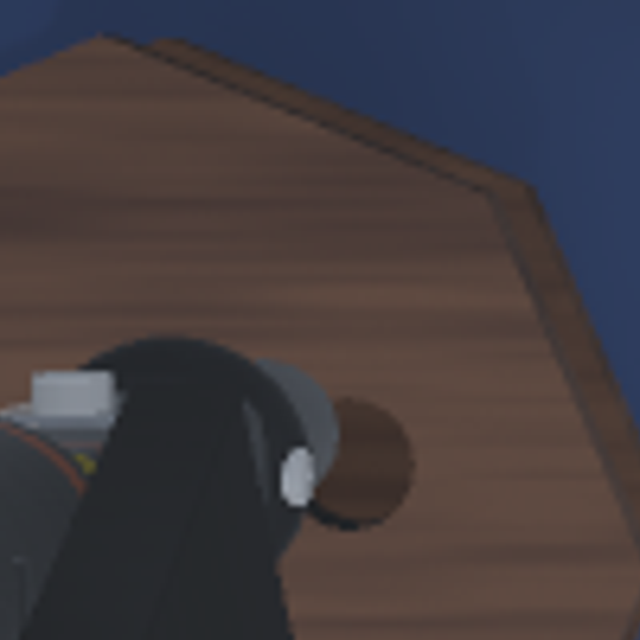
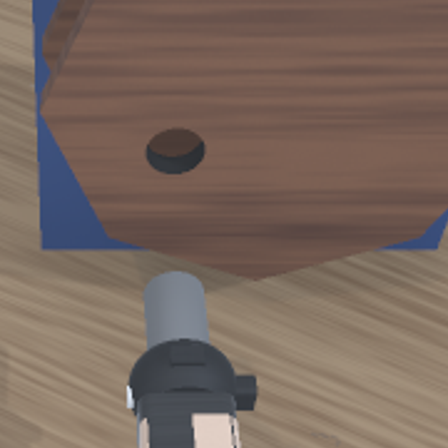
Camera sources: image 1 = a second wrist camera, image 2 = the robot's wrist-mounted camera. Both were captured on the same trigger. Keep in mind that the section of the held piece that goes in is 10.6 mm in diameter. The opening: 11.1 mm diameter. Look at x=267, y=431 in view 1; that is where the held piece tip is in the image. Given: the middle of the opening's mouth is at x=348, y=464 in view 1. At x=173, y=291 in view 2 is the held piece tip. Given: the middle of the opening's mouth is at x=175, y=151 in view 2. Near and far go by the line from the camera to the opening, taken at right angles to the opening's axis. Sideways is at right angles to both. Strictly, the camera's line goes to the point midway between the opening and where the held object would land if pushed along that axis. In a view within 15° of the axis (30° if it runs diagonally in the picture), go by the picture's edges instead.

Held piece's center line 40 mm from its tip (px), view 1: x=66, y=519
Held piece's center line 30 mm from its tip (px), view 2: x=186, y=431
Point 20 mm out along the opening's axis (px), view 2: x=181, y=229
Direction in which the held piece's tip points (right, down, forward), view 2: [-0.02, -0.82, 0.57]
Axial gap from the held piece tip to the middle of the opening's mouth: 28.6 mm
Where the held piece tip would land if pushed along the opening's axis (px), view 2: x=165, y=178
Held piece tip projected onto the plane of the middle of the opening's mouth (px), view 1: x=363, y=387
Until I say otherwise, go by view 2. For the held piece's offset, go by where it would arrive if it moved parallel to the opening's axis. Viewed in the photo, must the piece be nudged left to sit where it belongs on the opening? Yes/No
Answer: No
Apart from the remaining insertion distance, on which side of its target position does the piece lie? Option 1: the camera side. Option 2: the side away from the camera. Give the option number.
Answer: 2
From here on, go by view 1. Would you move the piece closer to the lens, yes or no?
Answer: No
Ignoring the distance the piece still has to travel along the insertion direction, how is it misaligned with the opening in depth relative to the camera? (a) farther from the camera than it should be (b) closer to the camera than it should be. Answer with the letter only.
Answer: b
